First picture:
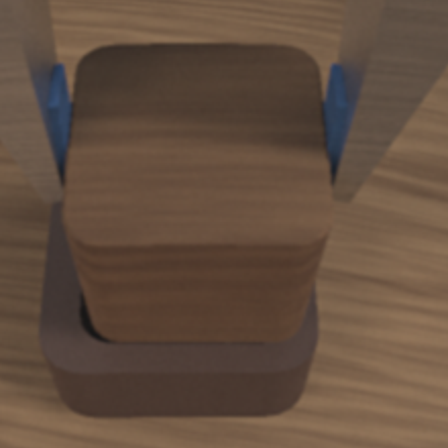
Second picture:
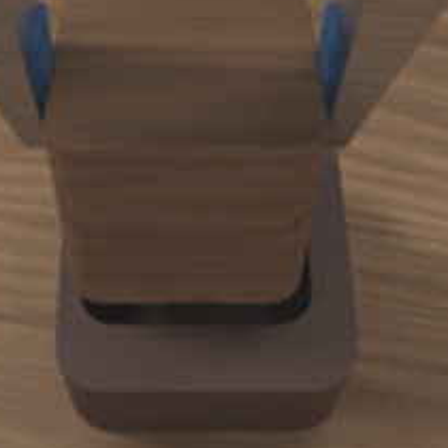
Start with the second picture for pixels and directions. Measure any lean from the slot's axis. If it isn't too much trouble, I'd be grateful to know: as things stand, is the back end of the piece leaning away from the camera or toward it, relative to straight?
Away

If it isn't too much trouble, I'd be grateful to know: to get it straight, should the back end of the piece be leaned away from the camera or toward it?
Toward

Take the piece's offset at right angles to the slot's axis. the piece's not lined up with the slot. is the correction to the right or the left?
to the right

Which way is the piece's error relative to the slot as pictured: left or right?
Left

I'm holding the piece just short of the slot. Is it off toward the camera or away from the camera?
It's off away from the camera.
